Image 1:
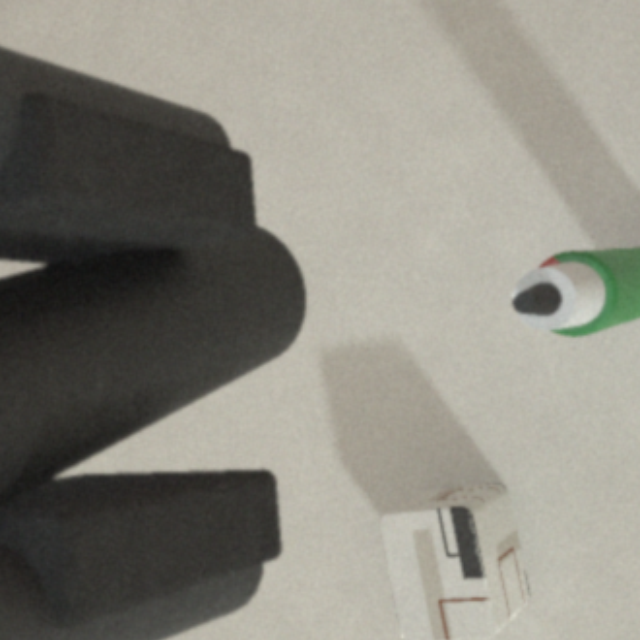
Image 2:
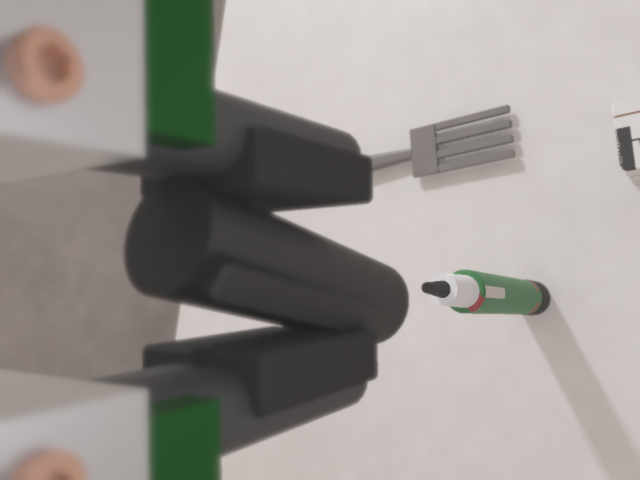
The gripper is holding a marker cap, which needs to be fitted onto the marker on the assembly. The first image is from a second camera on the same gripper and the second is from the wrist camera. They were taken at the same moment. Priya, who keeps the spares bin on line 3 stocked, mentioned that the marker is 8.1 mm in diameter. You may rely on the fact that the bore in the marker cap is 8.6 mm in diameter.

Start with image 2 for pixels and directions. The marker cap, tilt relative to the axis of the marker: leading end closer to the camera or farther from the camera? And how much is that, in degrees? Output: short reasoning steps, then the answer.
Leading end at [372, 303]
30 mm back along its center line: [237, 258]
If it were straight, that would be at [236, 298]
The difference has a component of 3.7 px farther from the camera
At about 6.83 px/mm, that's 3.7 / 6.83 = 0.5 mm
Its rear end leans asin(0.5 / 30) = 1° that way, so its leading end points closer to the camera
So: closer, 1 deg
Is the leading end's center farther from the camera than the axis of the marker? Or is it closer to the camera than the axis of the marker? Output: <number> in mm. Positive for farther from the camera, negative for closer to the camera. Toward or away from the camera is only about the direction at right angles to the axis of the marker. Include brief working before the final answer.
Image 2: leading end at [372, 303], marker at [426, 287]
Image 1: leading end at [240, 293], marker at [523, 302]
Let g be the gap along the axis, d the offset away from image 2's camera, and s the offset downward in image 2
s ≈ 3.5 mm
In image 2 it looks 7.6 mm out along the axis: 0.42 g + 0.91 d - 0.03 s = 7.6
In image 1 it looks 21.8 mm out along the axis: 0.27 g - 0.95 d - 0.13 s = 21.8
Solving: g = 42.8 mm, d = -11.3 mm
So: -11.3
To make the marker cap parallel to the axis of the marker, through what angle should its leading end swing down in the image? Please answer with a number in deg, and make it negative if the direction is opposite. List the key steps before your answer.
Leading end at [372, 303]
30 mm back along its center line: [237, 258]
If it were straight, that would be at [236, 298]
The difference has a component of 39.5 px up in the image
At about 9.18 px/mm, that's 39.5 / 9.18 = 4.3 mm
Its rear end leans asin(4.3 / 30) = 8° that way, so its leading end points down in the image
So: -8
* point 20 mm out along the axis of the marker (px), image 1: [464, 313]
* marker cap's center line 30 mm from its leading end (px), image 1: [10, 386]
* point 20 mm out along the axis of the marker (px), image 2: [382, 283]
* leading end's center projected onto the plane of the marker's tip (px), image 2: [475, 307]
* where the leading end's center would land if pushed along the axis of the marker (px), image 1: [423, 277]
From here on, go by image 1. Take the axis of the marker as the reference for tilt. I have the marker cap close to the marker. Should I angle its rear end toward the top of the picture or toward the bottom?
Top
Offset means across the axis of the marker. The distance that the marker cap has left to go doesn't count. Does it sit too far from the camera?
Yes.
